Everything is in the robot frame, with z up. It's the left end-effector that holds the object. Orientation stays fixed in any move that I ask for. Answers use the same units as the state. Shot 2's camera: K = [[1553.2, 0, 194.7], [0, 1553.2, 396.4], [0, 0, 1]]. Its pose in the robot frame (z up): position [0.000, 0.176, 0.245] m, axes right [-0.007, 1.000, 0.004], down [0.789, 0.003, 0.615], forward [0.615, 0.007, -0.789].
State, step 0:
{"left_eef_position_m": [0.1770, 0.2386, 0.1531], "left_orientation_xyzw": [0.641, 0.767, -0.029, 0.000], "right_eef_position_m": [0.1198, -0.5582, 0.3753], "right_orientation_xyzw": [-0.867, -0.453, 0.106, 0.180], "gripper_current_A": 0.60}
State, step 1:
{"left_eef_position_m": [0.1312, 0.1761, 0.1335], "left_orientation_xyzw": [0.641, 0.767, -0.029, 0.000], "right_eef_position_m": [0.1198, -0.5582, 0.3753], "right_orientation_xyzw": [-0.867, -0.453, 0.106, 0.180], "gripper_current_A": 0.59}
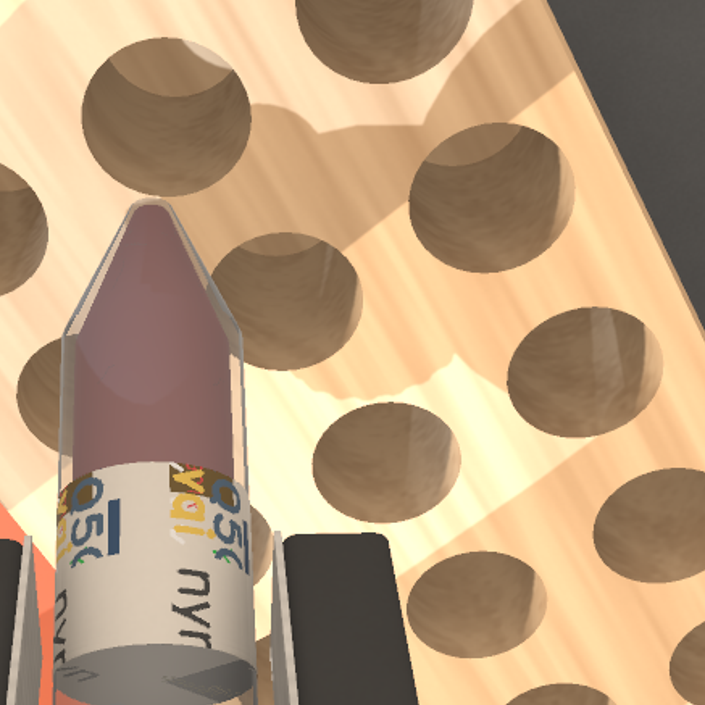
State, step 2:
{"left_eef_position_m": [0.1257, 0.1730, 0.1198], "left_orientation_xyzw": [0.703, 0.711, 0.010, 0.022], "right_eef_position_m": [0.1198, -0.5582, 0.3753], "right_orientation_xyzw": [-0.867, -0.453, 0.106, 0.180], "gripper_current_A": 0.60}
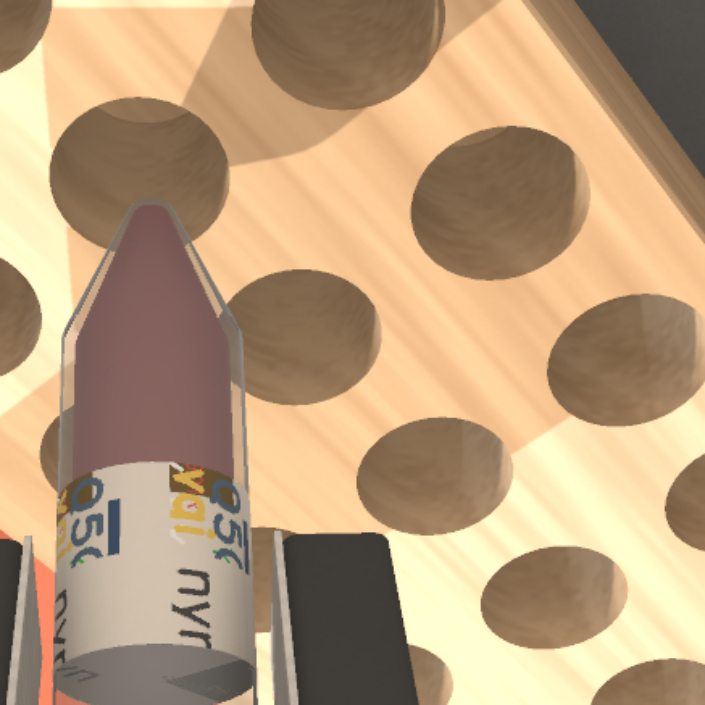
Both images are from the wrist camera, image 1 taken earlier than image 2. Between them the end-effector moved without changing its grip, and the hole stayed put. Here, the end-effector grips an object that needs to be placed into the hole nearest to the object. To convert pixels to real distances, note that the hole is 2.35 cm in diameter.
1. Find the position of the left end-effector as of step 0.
[0.1770, 0.2386, 0.1531]
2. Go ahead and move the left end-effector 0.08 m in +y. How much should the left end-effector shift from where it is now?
[0.0000, 0.0800, 0.0000]
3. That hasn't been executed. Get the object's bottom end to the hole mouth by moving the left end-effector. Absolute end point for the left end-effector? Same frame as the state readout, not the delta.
[0.1240, 0.1715, 0.1149]
